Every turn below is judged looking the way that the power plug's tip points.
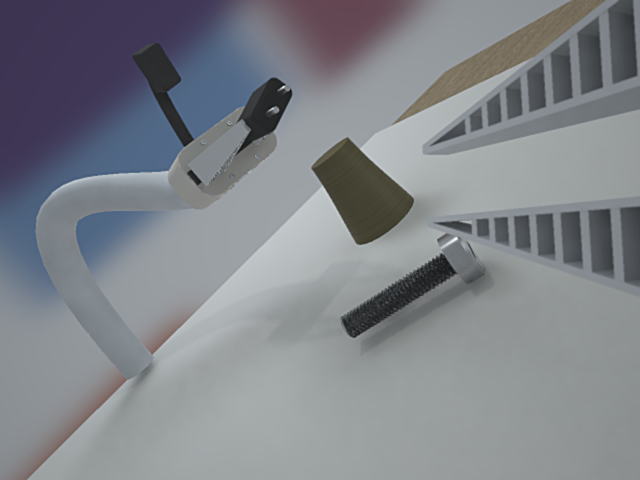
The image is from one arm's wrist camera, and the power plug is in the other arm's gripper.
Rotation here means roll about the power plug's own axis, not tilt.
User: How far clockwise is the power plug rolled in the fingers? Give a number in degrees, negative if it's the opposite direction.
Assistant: +23
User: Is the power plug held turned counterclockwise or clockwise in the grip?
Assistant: Clockwise
